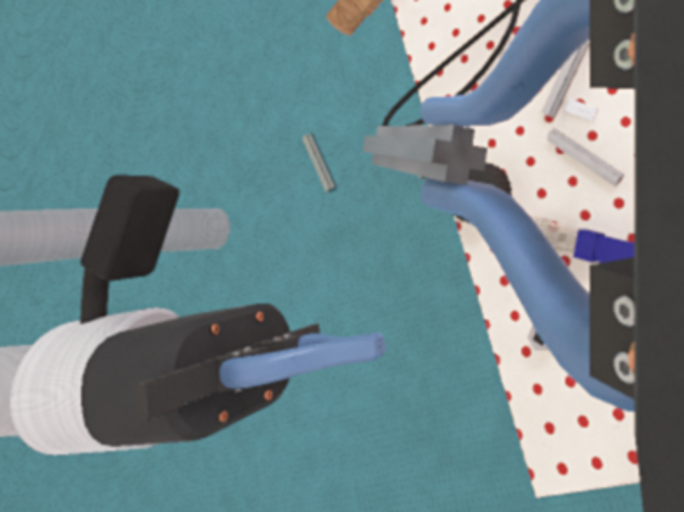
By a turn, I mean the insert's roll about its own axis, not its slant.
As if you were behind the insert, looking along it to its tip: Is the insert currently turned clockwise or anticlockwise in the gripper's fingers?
clockwise
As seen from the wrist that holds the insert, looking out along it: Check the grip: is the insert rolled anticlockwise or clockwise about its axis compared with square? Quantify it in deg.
clockwise, 10 deg
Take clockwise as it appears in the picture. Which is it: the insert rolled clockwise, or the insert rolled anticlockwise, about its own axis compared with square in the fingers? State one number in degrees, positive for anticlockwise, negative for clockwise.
-10
